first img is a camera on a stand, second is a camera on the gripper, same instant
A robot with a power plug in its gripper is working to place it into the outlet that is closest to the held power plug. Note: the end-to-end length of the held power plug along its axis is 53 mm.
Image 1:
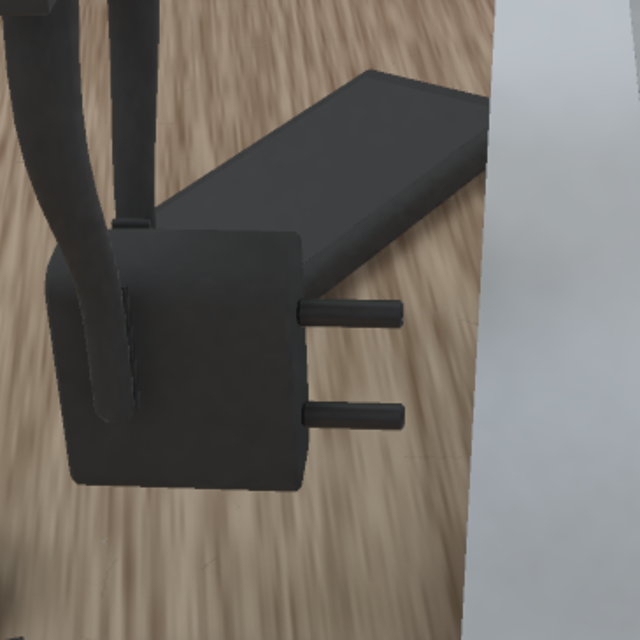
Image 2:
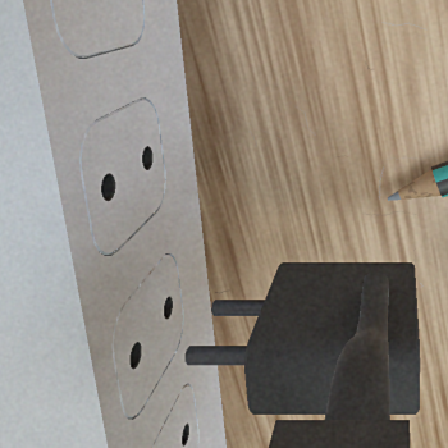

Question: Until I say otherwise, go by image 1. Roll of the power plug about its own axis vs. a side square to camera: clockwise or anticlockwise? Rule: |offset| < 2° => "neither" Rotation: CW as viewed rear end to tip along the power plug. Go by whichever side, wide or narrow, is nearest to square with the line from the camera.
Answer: clockwise
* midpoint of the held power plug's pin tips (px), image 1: (404, 366)
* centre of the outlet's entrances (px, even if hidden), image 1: (480, 368)
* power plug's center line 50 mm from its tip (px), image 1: (90, 359)
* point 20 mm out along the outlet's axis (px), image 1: (352, 365)
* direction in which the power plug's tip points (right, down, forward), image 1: [0.99, 0.03, -0.12]
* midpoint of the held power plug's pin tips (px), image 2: (201, 330)
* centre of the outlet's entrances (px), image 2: (153, 330)
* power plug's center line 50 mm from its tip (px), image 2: (403, 330)
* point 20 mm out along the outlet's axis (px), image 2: (233, 330)
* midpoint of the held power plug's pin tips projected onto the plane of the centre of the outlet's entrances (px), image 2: (153, 330)
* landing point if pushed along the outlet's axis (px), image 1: (480, 368)
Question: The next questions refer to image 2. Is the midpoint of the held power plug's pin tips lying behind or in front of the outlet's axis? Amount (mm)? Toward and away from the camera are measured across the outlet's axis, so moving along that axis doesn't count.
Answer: 0.0 mm
